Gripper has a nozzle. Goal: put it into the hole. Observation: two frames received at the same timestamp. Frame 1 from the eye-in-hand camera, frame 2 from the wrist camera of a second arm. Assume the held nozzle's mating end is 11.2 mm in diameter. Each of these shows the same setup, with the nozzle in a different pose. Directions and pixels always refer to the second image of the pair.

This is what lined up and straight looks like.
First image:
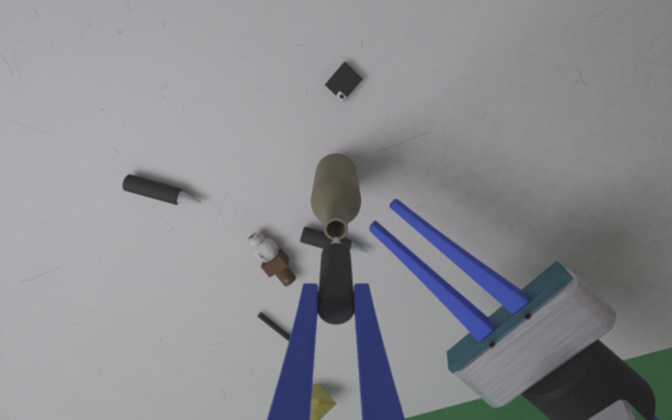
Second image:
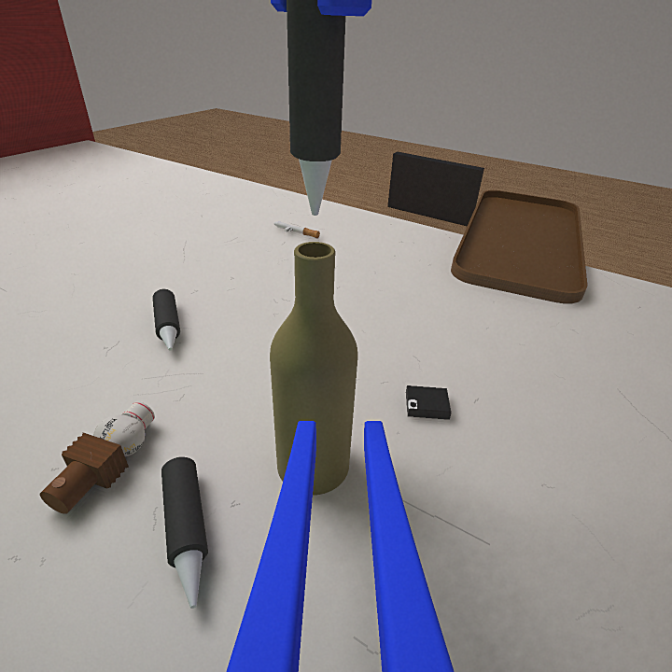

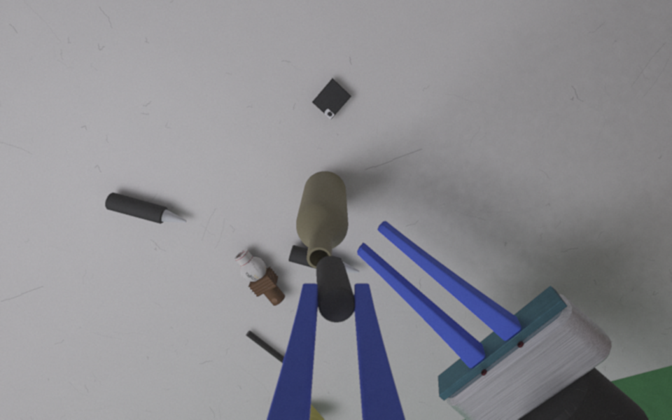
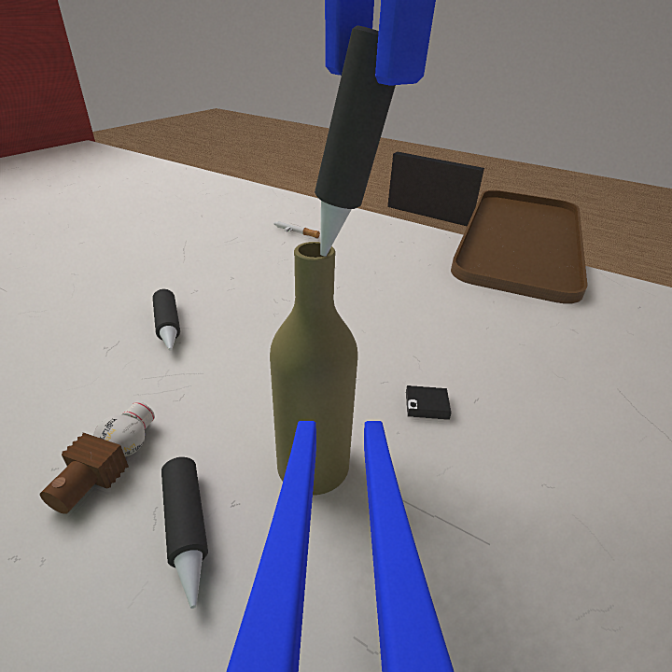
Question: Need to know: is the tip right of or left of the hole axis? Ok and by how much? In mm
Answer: Right, 3 mm

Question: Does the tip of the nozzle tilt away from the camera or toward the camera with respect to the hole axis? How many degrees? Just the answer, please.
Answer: Toward, 4 deg

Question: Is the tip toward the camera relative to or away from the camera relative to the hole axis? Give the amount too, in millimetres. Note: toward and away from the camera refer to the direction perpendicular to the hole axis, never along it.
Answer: Toward, 5 mm

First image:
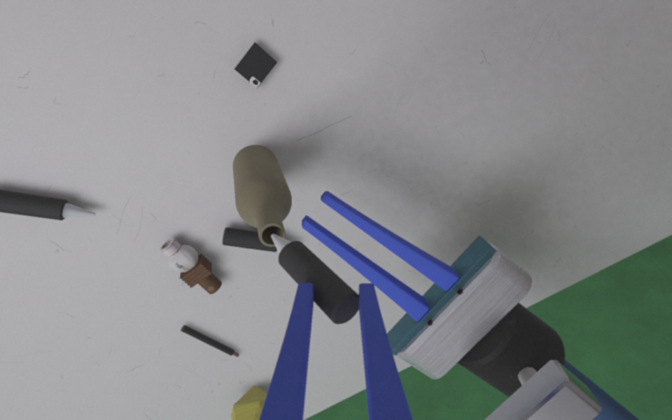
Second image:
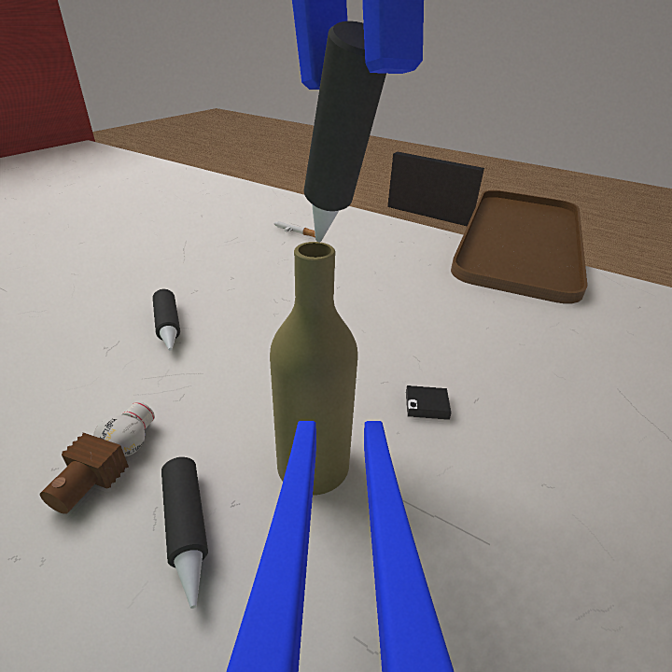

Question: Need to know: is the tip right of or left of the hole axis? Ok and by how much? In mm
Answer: Right, 1 mm

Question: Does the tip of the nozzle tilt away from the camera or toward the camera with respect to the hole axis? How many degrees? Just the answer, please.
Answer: Away, 20 deg

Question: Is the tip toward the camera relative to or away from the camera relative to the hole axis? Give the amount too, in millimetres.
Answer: Away, 1 mm

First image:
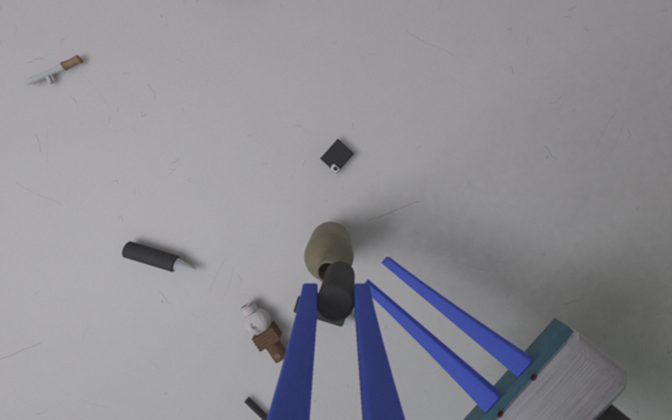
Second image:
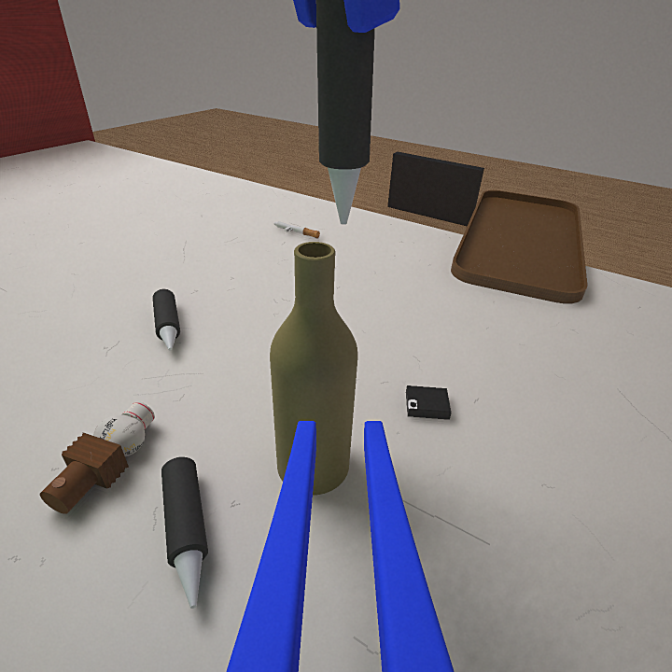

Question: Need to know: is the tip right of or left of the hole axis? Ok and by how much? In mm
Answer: Right, 10 mm

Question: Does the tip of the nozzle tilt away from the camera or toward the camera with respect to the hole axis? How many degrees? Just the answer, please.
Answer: Toward, 3 deg

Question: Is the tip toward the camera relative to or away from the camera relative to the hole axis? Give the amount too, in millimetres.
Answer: Toward, 3 mm
